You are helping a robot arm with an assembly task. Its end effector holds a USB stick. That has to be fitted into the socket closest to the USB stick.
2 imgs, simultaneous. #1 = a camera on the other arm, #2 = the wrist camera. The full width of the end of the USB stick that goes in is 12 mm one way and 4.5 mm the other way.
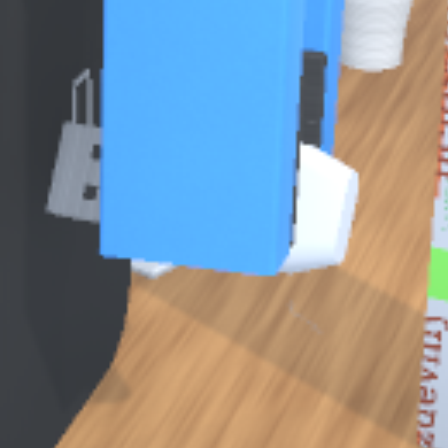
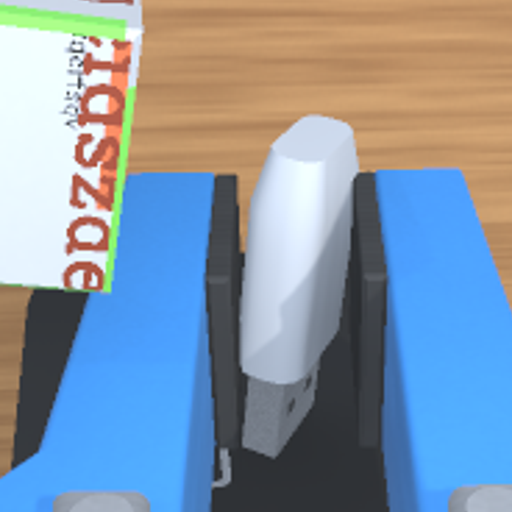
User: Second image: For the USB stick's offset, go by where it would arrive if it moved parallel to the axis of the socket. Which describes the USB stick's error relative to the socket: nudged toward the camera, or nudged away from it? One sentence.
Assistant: It's nudged away from the camera.
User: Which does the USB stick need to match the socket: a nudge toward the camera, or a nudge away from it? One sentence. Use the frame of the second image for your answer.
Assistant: It needs a nudge toward the camera.
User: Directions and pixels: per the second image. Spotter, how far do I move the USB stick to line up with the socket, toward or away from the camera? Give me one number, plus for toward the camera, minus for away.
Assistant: +3.1 mm
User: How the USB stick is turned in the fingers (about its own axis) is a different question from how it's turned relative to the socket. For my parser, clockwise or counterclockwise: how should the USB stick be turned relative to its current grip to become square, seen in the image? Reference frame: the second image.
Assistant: counterclockwise
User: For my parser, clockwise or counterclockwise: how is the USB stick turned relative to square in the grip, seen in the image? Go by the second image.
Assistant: clockwise
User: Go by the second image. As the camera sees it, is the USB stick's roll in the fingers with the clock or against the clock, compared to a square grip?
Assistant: with the clock
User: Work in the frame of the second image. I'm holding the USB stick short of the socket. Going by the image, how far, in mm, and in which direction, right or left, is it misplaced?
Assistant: 9.9 mm, right
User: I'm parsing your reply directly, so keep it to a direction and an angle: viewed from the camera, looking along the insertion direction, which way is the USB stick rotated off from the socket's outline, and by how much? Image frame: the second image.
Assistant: clockwise 31°
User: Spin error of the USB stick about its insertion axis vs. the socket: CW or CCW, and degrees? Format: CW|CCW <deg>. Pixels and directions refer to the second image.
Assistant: CW 31
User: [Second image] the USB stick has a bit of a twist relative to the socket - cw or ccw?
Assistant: cw
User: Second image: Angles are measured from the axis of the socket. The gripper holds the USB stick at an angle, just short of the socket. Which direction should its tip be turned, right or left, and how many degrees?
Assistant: Right, 5 degrees
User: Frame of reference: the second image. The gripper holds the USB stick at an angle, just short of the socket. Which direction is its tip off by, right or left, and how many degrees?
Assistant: Left, 5 degrees
